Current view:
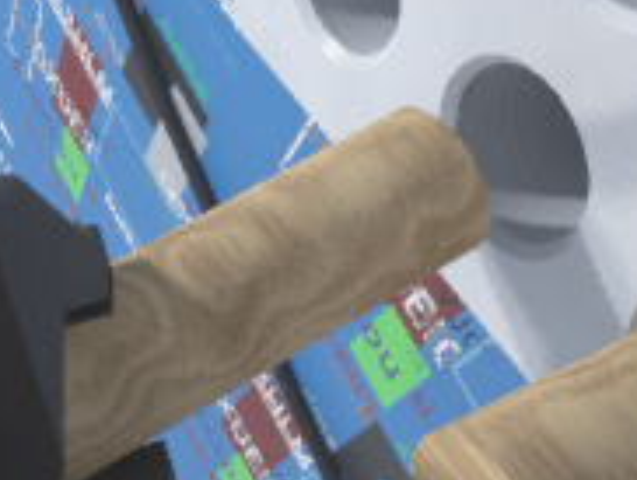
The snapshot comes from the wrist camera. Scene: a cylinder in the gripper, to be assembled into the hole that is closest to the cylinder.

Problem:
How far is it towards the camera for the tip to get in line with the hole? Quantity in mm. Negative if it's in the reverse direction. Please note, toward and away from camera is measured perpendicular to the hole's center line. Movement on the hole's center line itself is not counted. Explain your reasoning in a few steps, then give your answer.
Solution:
Tip at [433, 180], hole at [508, 160]
Gap along the axis ≈ 10.8 mm
Pushed straight in, it lands at [486, 159]
Its miss has a component of 20.0 px further from the camera
Scale that way ≈ 3.98 px/mm
Offset = 20.0 / 3.98 = 5.0 mm
Answer: 5.0
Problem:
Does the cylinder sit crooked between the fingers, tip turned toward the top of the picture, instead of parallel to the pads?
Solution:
yes
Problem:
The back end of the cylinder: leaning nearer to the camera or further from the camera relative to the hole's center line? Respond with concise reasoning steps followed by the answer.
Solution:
If it were straight, the cylinder would be seen about 56° from end-on
It's seen about 59° from end-on
Its back end leans 59 - 56 = 3° further from the camera, so its tip points nearer to the camera
Answer: further
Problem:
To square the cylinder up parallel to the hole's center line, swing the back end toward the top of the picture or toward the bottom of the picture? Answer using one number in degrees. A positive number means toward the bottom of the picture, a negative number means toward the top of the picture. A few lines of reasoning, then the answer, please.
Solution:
Tip at [433, 180]
50 mm back along its center line: [171, 328]
If it were straight, that would be at [161, 292]
The difference has a component of 37.3 px toward the bottom of the picture
At about 6.81 px/mm, that's 37.3 / 6.81 = 5.5 mm
Its back end leans asin(5.5 / 50) = 6° that way, so its tip points toward the top of the picture
Answer: -6
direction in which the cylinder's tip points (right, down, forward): [0.84, -0.48, 0.26]
